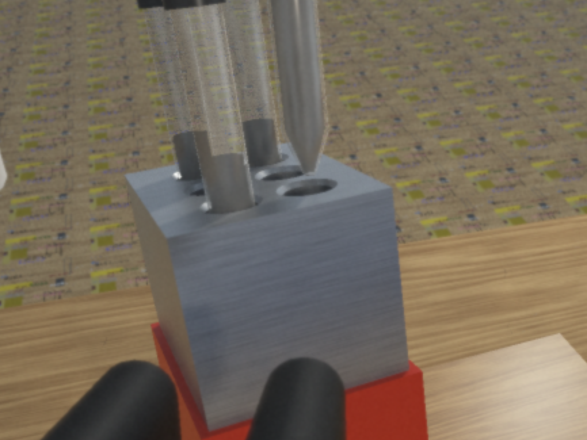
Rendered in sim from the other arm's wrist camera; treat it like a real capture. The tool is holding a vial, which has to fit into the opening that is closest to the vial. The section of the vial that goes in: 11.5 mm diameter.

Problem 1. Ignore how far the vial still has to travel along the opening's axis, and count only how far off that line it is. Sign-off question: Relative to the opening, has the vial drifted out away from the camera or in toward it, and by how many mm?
In toward the camera, 4 mm
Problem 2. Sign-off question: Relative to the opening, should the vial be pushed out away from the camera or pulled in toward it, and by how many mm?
Out away from the camera, 4 mm
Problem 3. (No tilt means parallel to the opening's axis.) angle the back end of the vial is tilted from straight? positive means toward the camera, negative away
-9°
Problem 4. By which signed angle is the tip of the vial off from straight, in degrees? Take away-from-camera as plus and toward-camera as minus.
-9°
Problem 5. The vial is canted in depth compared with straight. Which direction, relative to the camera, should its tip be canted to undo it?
Away from the camera
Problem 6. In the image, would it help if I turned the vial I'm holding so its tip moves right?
Yes
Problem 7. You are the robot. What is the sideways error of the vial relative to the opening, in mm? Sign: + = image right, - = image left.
+1 mm
